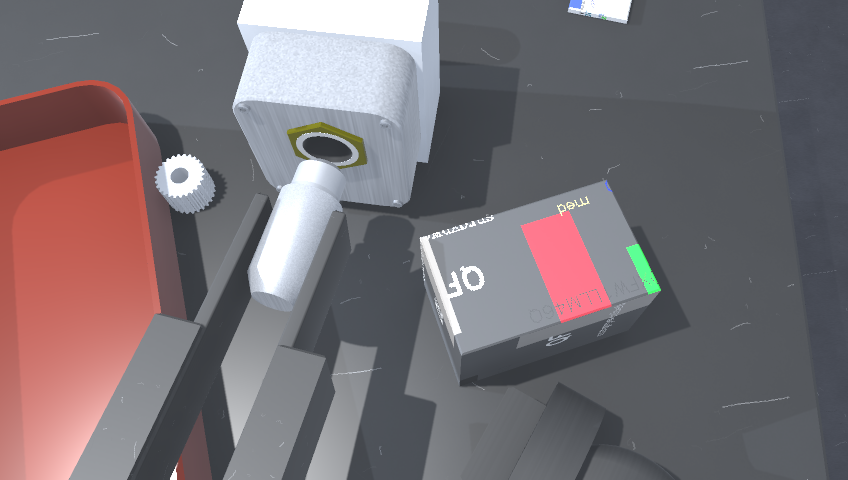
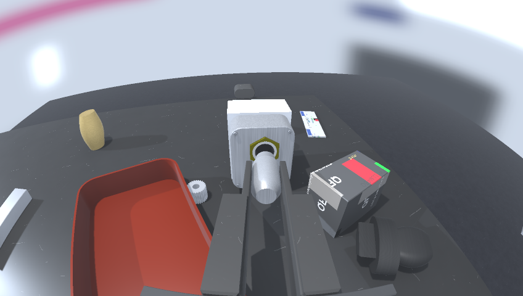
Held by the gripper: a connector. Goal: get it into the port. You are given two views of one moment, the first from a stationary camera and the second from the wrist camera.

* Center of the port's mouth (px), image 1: (327, 149)
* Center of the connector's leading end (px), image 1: (324, 168)
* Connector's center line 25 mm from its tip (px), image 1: (301, 228)
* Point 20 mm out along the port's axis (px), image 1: (315, 199)
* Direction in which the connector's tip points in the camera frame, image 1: [0.26, -0.86, 0.44]
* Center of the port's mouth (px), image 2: (264, 152)
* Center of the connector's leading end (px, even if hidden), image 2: (265, 158)
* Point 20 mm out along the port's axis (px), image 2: (267, 164)
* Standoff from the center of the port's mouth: 6 mm
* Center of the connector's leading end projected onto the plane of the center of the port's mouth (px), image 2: (264, 154)
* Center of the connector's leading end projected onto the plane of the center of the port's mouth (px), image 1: (328, 153)

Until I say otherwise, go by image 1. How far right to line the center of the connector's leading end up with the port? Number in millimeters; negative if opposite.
-1

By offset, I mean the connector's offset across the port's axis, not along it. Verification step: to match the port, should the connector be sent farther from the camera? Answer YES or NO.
NO

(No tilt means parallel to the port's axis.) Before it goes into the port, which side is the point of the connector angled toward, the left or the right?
It's angled toward the right.

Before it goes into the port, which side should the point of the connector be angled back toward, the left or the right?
It should be angled back toward the left.

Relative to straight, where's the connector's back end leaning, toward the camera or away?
It's leaning toward the camera.

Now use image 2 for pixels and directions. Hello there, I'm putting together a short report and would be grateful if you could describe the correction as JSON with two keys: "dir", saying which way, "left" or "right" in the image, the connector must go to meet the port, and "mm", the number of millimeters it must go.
{"dir": "right", "mm": 1}

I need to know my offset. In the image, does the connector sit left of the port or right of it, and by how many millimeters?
Left of it, 1 mm
